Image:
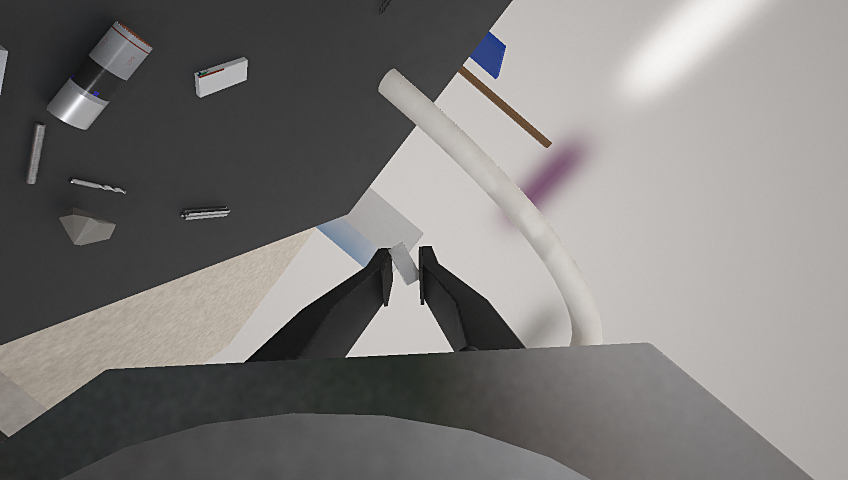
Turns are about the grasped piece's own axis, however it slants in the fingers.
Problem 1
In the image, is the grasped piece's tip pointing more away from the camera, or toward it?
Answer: Away

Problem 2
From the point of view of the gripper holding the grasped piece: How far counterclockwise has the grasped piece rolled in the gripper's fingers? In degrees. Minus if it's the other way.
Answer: +26

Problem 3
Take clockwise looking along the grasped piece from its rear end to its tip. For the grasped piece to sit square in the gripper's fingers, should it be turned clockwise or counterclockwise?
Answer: Clockwise
